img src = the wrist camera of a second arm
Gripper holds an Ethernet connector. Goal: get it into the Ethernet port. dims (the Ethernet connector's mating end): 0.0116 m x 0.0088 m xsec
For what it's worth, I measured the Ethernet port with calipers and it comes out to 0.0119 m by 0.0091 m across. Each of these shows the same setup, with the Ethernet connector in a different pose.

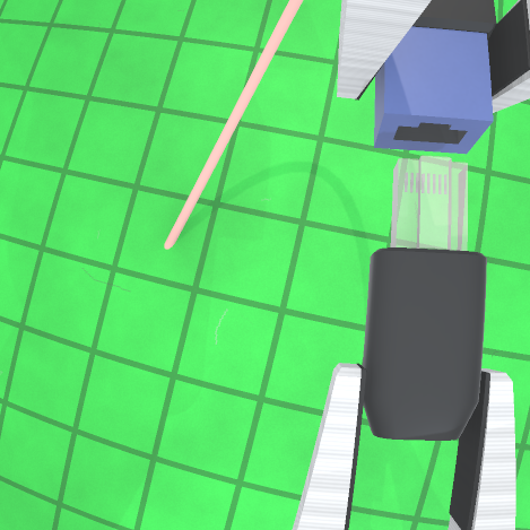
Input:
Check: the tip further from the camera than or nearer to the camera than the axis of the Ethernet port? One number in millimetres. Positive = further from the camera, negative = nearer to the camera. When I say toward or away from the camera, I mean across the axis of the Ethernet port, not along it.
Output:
0.0
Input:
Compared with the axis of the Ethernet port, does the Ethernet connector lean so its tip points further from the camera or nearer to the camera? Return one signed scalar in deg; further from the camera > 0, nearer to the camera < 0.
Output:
0
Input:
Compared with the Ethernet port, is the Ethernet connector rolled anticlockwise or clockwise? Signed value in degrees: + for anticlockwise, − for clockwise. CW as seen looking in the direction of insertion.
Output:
0
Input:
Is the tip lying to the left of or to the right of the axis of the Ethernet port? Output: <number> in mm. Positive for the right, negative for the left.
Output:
0.0

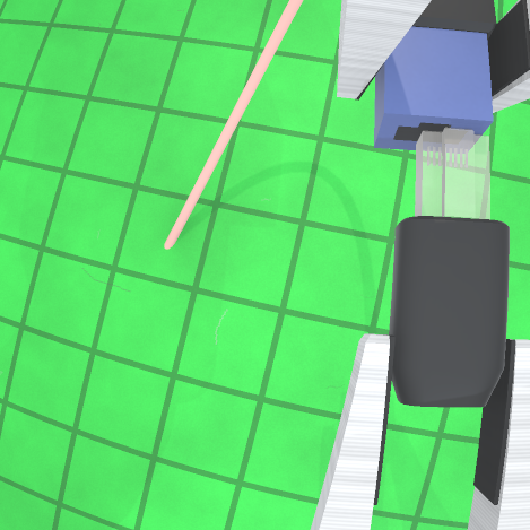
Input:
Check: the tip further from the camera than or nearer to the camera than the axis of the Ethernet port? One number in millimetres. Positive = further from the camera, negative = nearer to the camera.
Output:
1.4
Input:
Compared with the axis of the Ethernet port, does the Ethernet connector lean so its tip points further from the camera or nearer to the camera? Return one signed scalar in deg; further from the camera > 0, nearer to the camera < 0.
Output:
0
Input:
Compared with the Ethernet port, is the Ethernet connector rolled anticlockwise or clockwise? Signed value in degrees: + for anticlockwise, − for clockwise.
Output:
0
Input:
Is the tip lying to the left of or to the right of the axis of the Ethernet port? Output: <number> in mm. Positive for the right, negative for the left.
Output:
3.9

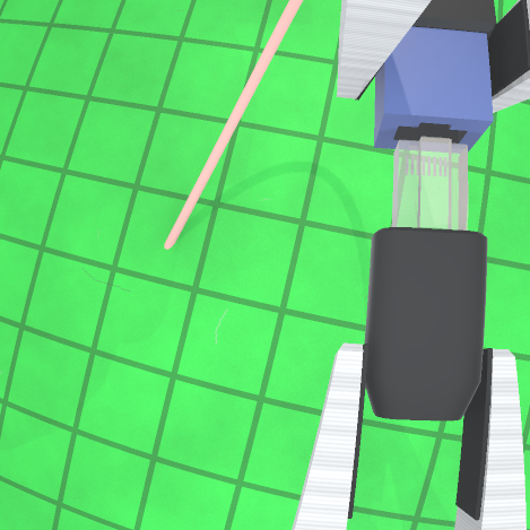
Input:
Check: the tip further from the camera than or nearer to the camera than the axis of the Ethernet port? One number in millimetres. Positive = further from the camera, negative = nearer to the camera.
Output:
-0.1
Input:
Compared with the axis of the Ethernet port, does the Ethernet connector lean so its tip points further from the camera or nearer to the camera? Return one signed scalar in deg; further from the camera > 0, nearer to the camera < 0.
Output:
0
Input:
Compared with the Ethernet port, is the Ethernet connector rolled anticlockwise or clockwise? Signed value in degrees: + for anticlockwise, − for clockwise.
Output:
0
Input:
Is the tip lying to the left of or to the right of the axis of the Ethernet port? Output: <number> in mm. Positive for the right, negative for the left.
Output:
0.0

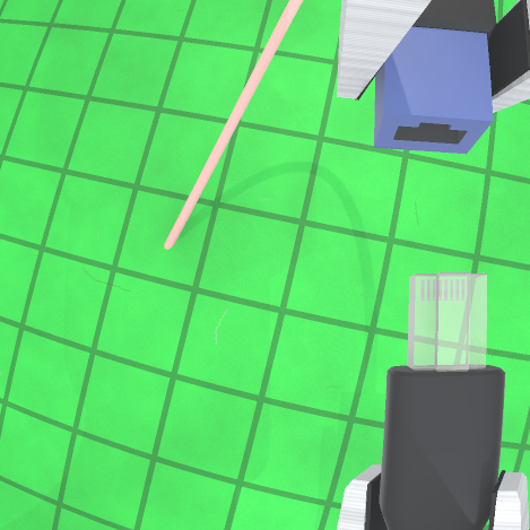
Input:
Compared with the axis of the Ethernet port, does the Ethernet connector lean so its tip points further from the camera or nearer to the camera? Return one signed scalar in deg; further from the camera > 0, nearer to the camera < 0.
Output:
-2
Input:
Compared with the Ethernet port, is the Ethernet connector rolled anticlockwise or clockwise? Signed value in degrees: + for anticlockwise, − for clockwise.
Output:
1
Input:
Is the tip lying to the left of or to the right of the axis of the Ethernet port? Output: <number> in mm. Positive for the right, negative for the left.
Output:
3.3

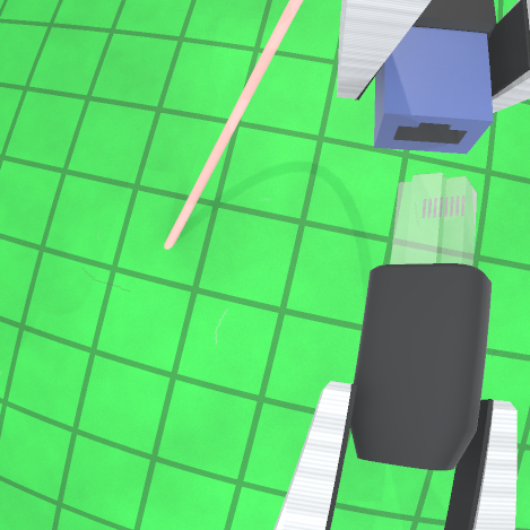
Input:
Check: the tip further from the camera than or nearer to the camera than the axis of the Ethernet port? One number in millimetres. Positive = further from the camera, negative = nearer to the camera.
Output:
-0.6
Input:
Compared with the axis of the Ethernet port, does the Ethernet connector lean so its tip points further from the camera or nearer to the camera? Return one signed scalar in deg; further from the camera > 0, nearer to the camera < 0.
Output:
9
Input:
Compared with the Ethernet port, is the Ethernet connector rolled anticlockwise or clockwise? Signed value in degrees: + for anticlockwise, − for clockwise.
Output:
31
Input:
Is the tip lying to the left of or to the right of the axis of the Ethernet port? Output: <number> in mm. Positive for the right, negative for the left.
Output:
1.5

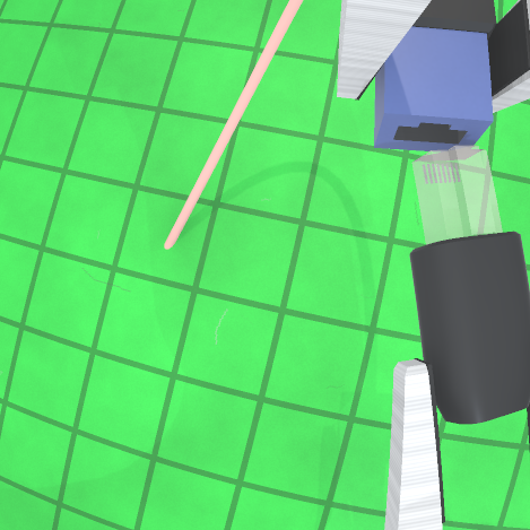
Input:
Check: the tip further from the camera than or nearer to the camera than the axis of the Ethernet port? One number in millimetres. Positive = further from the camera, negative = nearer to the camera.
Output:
2.1
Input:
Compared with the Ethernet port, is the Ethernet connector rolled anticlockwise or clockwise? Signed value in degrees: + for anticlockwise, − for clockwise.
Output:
-20
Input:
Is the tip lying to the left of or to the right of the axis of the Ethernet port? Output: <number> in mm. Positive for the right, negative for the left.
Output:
3.4

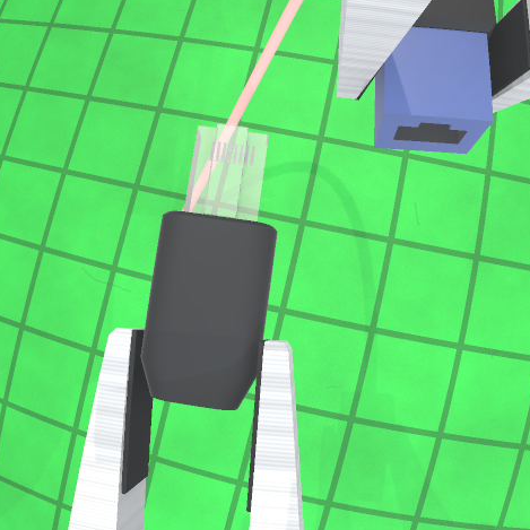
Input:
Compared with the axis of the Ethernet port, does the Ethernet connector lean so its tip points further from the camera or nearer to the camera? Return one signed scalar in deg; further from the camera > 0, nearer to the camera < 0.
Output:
-1
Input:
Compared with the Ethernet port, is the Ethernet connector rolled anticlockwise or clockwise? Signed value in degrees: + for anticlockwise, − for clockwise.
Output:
-7
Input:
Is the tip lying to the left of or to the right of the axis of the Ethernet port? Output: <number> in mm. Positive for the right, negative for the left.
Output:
-33.2
